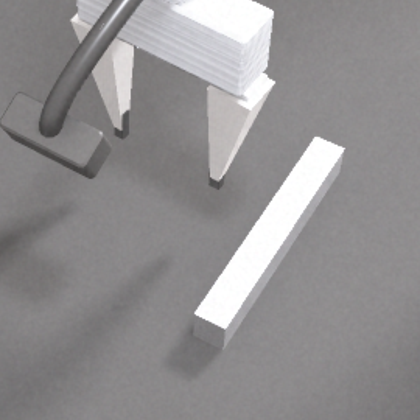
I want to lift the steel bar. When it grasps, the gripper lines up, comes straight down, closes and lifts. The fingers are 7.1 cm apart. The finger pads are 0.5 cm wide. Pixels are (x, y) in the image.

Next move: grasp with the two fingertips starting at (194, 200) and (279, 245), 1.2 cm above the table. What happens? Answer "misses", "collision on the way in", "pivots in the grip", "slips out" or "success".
collision on the way in
